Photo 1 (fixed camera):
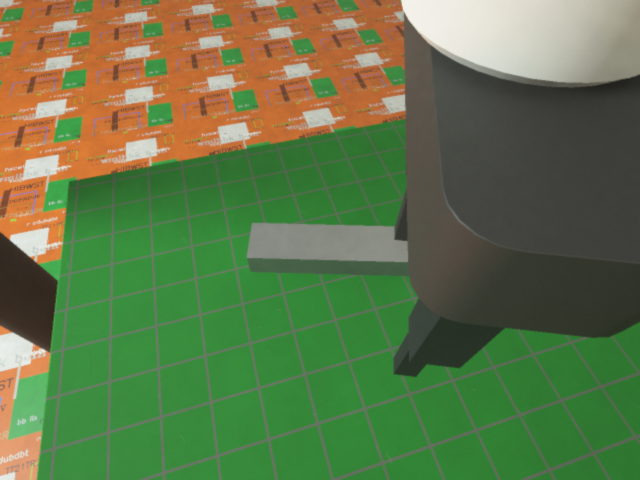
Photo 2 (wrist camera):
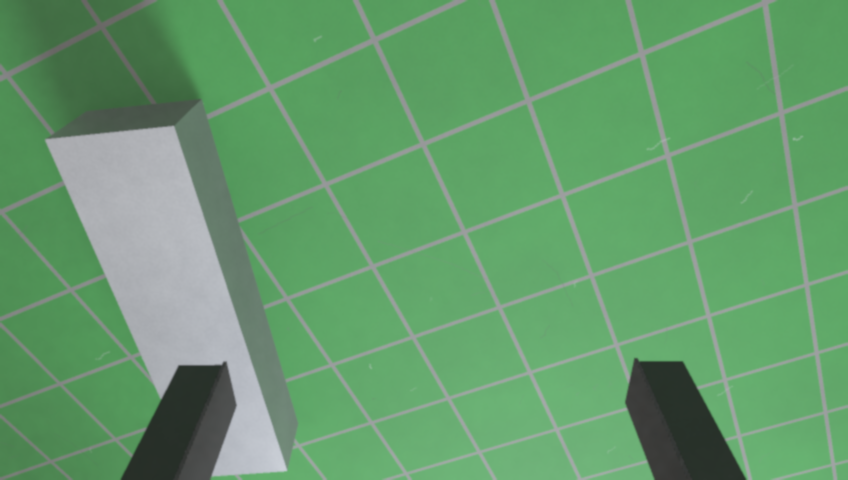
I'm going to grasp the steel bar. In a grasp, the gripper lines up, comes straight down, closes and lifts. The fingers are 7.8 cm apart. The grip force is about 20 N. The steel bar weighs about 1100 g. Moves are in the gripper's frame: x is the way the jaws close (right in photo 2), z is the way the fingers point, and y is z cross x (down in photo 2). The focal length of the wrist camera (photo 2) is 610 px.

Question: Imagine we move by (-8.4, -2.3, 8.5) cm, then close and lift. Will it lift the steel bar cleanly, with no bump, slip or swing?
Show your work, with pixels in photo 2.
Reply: Open fingertips: (17, 127) and (277, 124)
Their height above the table: 1.6 cm
Way in: clear.
The fingers overlap it by 0.9 cm from their tips.
Width at the pads: 3.8 cm
Once gripped, the pads press on it head-on.
Weight: about 1100 g
Center of mass: (198, 311), 7.1 cm horizontally from the middle of where it's gripped
That's more twist than the pads can resist.
Answer: No

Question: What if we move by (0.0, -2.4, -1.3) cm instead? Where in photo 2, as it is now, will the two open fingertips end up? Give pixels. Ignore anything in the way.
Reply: (184, 327) and (675, 323)
